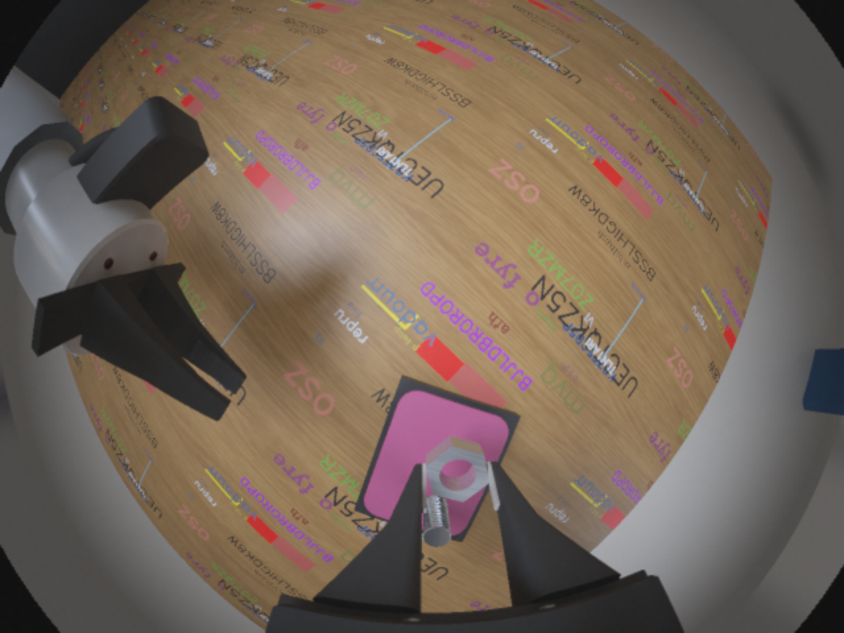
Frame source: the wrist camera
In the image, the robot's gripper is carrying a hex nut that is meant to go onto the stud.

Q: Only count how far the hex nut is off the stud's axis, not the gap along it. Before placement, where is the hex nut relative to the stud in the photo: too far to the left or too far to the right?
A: It's too far to the right.

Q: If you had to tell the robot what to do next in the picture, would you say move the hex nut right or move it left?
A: I'd say move it left.

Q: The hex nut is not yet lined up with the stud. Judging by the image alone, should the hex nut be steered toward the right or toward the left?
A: Toward the left

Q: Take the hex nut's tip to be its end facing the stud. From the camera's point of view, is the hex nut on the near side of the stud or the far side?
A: The near side.

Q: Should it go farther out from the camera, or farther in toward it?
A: Farther out from the camera, 48.9 mm.
